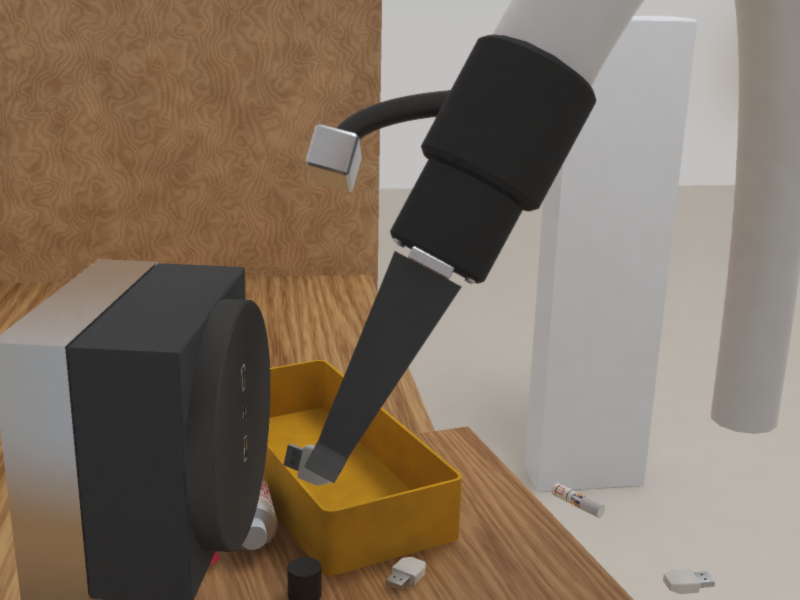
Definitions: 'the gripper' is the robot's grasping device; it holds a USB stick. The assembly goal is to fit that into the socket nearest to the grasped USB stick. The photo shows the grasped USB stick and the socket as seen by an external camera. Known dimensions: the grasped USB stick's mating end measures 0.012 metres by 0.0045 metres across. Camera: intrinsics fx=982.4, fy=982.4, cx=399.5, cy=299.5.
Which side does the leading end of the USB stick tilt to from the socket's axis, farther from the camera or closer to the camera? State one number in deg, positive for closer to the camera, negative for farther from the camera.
-26

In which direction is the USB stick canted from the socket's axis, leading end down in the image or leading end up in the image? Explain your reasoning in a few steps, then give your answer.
Leading end at [287, 454]
10 mm back along its center line: [301, 460]
If it were straight, that would be at [305, 455]
The difference has a component of 4.7 px down in the image
At about 1.84 px/mm, that's 4.7 / 1.84 = 2.6 mm
Its tail end leans asin(2.6 / 10) = 15° that way, so its leading end points up in the image
Answer: up

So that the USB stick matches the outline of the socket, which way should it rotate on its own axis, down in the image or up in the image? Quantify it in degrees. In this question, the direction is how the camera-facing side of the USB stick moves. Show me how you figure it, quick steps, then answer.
Across its leading end, its midline runs from [285, 465] to [290, 444]
Matched to the socket, that would run from [287, 464] to [287, 444]
So it's rolled about 19° up in the image
Answer: 19° down

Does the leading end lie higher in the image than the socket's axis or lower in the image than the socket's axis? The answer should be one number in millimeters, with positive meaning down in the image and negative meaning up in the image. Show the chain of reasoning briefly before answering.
Leading end at [287, 454], socket at [245, 448]
Gap along the axis ≈ 22.5 mm
Pushed straight in, it lands at [247, 452]
Its miss has a component of 3.8 px down in the image
Scale that way ≈ 1.83 px/mm
Offset = 3.8 / 1.83 = 2.1 mm
Answer: 2.1

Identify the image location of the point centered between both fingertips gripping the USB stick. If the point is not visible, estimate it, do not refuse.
[322, 470]

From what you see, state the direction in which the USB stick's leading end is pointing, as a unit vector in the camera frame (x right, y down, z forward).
[-0.83, -0.22, 0.52]

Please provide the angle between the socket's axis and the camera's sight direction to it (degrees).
78
